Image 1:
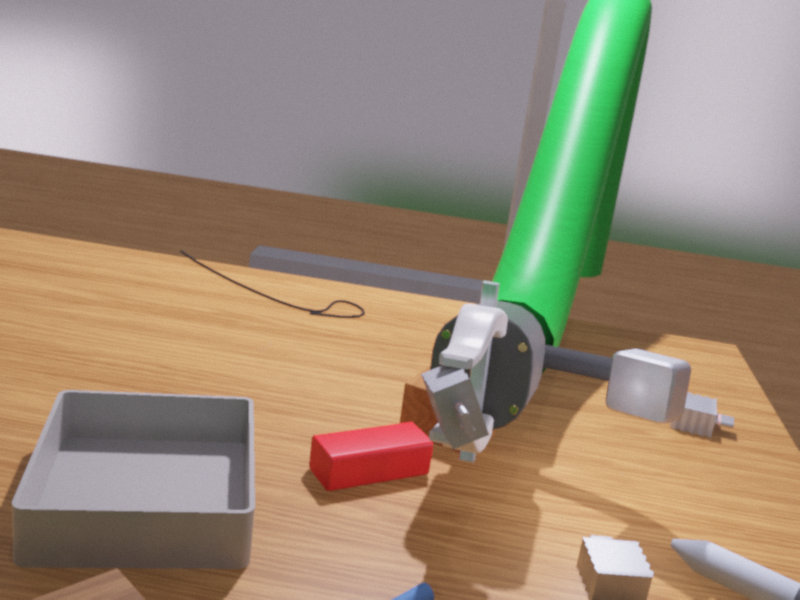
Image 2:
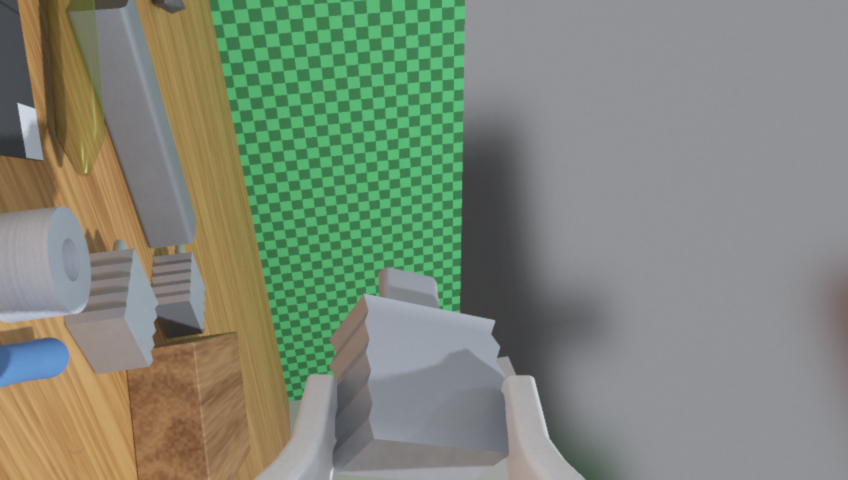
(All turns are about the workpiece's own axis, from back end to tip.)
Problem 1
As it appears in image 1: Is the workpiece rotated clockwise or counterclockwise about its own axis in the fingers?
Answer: counterclockwise
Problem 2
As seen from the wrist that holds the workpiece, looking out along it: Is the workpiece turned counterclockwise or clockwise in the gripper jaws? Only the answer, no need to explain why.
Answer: clockwise
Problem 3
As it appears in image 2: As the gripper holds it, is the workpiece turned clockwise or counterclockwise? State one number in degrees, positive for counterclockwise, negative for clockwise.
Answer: -27
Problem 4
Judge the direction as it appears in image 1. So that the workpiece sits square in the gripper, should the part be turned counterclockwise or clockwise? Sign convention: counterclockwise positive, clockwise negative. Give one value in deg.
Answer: -27
